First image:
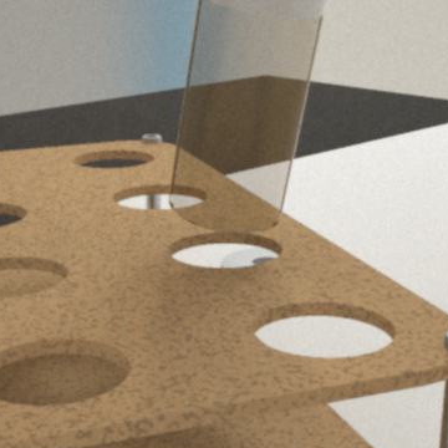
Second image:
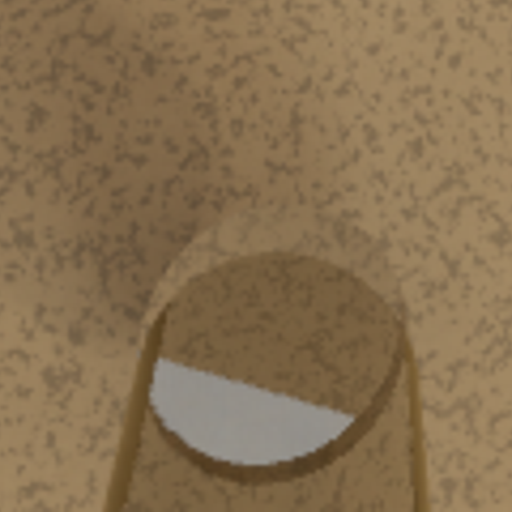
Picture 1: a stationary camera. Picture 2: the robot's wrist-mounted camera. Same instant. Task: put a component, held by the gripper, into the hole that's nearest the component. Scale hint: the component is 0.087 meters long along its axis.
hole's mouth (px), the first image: (225, 248)
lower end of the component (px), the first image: (224, 212)
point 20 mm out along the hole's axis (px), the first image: (224, 156)
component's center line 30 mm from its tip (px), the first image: (249, 70)
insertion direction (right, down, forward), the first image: [0.02, 0.93, 0.36]
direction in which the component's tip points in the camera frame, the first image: [-0.14, 0.88, 0.46]
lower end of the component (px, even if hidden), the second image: (278, 386)
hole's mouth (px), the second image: (275, 343)
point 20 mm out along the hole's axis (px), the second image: (313, 489)
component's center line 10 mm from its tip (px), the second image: (271, 471)
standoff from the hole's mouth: 8.6 mm
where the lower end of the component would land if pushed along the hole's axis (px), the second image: (264, 331)
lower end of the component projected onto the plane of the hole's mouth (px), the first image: (224, 251)
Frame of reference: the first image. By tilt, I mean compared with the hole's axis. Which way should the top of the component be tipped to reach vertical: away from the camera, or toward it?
away
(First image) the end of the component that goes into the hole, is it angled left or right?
left
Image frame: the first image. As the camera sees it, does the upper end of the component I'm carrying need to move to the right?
No
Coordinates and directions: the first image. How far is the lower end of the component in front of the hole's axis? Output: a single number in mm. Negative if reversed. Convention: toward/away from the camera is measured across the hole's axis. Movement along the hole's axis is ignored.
1.5
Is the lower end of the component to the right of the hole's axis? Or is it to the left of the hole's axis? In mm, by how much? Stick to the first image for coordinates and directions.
left, 0.2 mm
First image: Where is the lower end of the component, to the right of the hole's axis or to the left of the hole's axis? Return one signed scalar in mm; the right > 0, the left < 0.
-0.2
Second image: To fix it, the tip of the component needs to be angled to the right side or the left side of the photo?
It needs to be angled to the left side.
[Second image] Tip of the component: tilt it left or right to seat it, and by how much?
Left by 11.6°
